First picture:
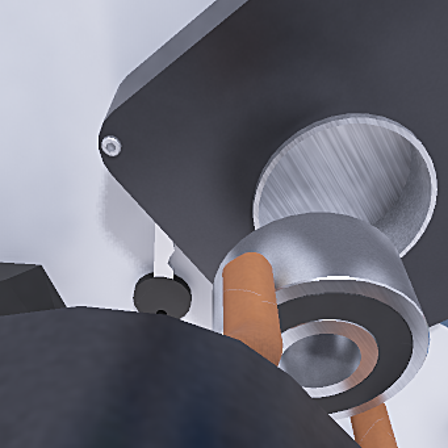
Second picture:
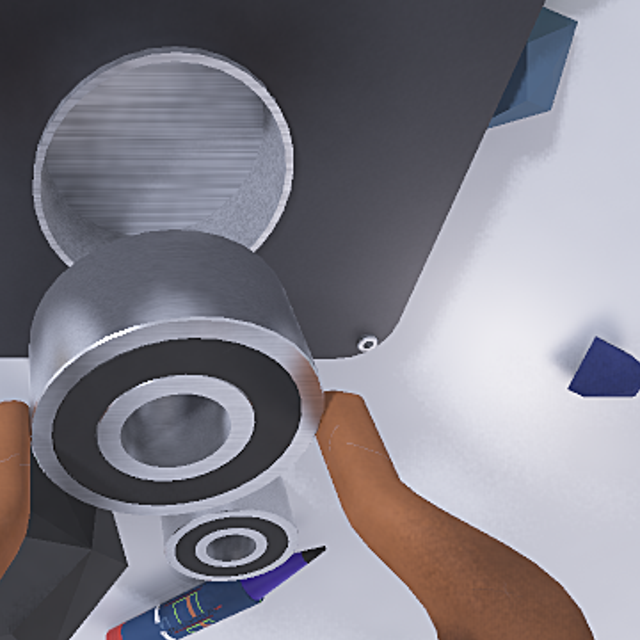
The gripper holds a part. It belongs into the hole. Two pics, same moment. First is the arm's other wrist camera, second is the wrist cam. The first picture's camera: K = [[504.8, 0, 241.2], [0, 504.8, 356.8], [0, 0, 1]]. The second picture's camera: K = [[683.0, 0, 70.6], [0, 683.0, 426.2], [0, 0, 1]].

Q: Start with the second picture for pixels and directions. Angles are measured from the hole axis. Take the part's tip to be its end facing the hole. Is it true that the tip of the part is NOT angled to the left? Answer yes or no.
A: no
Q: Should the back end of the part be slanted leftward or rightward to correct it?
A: It should be slanted leftward.
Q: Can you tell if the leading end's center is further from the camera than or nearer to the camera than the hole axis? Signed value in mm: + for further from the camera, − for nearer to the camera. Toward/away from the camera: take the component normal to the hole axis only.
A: 12.8
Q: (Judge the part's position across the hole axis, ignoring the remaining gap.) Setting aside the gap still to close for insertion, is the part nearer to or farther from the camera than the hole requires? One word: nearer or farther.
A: farther
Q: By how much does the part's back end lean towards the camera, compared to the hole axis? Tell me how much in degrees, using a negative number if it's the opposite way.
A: -1
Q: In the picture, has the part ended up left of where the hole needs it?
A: Yes
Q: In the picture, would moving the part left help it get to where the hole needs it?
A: No
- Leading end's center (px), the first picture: (307, 296)
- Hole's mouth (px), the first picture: (343, 211)
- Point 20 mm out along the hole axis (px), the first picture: (357, 254)
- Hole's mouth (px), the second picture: (161, 191)
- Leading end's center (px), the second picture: (158, 343)
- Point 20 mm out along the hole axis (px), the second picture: (172, 252)
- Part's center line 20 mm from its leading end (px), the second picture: (174, 428)
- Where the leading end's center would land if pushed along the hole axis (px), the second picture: (146, 253)
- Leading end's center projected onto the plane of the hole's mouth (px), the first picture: (296, 232)
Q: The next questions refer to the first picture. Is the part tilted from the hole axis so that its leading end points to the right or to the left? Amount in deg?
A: Left, 1°
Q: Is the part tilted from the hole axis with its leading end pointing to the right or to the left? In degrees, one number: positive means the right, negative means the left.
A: -1
